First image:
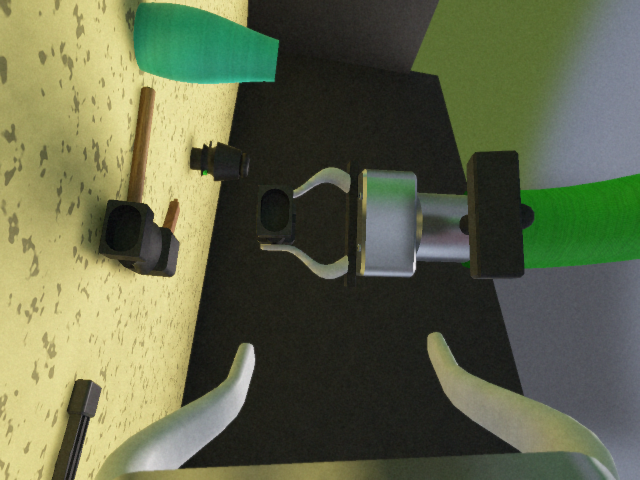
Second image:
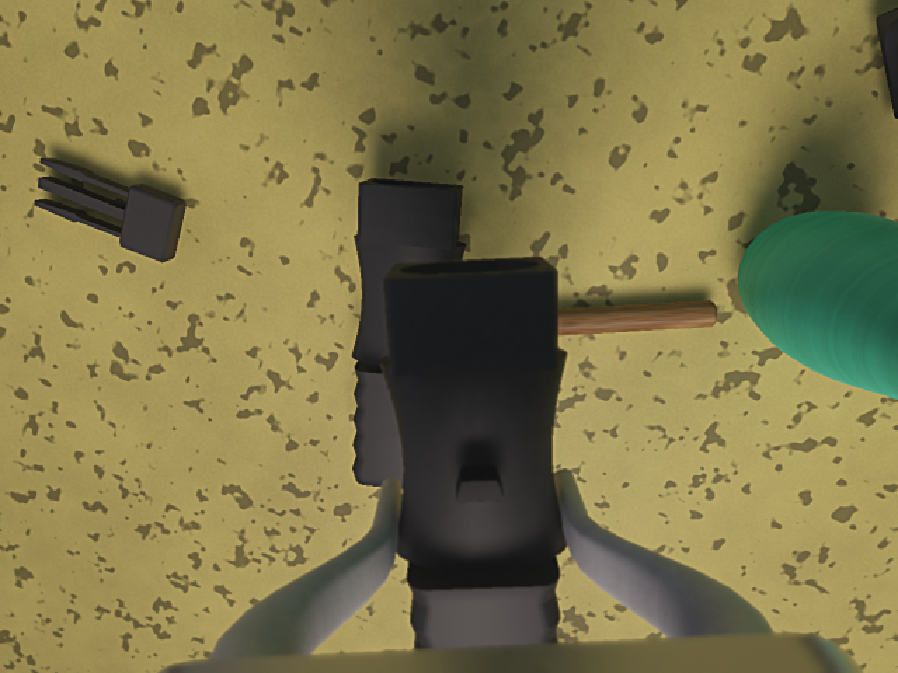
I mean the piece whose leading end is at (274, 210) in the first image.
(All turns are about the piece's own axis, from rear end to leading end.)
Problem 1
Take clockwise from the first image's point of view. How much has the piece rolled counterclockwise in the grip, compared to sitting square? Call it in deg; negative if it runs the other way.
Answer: 0
